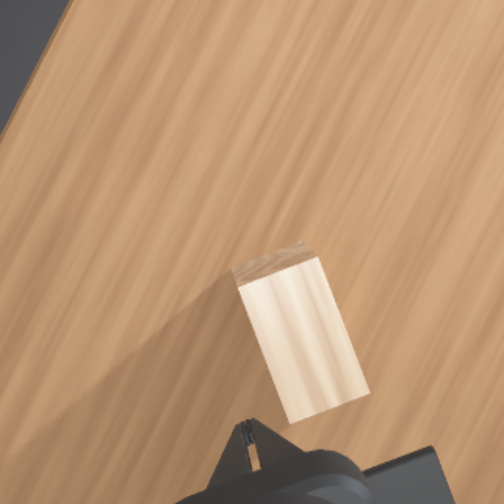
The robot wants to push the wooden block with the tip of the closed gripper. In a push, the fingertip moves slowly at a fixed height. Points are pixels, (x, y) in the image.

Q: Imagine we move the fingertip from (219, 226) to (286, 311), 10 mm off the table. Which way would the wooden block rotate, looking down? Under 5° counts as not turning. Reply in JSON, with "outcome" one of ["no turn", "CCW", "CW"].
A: {"outcome": "no turn"}

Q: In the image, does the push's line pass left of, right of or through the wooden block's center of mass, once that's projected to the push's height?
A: Through it

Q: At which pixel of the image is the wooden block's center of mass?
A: (296, 327)

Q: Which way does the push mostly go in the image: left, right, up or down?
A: down
